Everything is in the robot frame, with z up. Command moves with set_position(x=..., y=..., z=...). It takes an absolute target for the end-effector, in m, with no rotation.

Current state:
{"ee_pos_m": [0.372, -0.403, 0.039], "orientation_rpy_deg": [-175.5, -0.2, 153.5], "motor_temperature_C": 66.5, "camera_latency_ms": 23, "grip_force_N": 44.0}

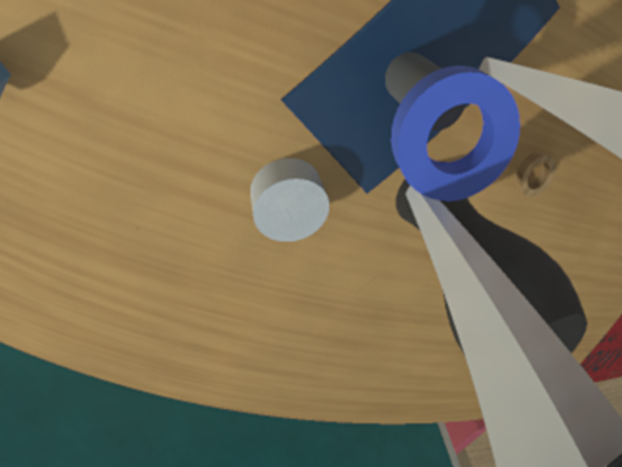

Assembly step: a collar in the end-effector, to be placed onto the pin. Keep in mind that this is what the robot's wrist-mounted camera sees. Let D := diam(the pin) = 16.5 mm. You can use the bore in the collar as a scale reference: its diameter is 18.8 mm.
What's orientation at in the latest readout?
[-175.5, -0.2, 153.5]

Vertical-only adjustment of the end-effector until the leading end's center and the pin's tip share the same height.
set_position(x=0.372, y=-0.403, z=0.029)

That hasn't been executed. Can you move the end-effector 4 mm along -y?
set_position(x=0.372, y=-0.407, z=0.039)
